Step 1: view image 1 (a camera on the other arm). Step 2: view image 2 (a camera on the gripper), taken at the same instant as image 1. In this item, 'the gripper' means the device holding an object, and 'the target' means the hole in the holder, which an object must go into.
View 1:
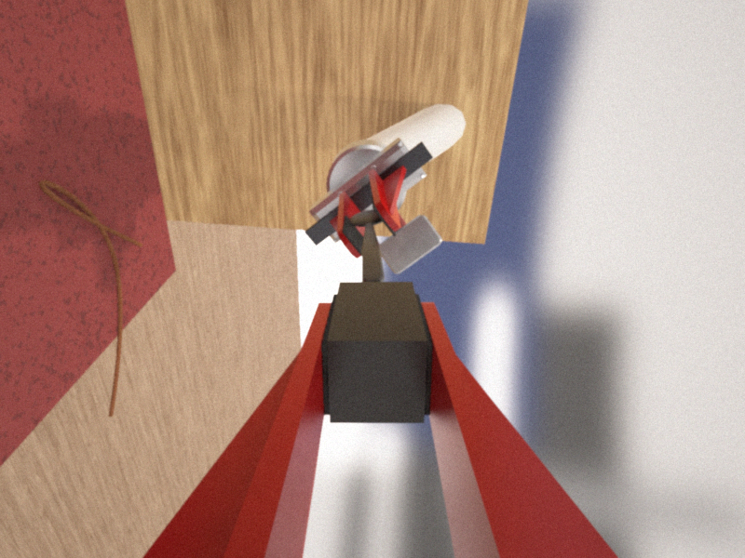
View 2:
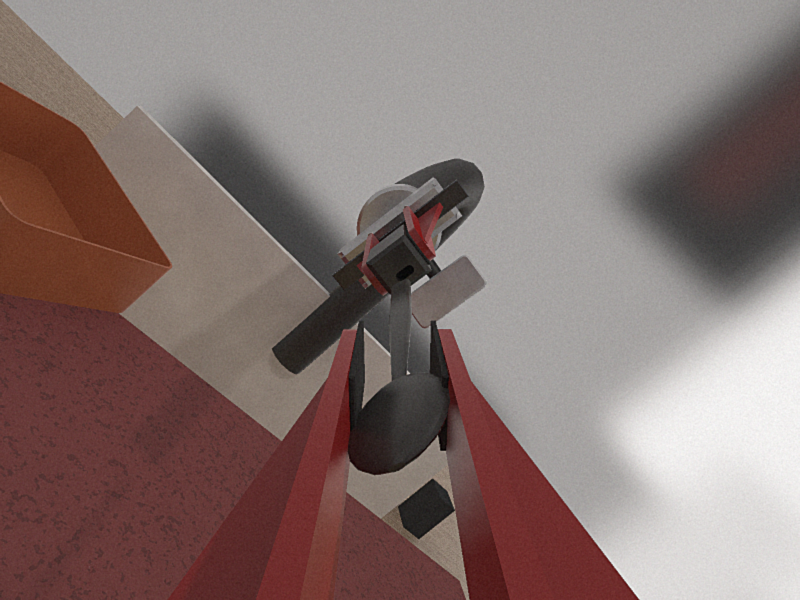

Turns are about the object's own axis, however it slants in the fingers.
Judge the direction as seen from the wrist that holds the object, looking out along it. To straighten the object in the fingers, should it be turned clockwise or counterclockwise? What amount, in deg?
Clockwise, 28°
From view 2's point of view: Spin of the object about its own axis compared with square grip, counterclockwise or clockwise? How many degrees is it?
Counterclockwise, 28°
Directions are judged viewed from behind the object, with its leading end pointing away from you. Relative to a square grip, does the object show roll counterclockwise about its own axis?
Yes
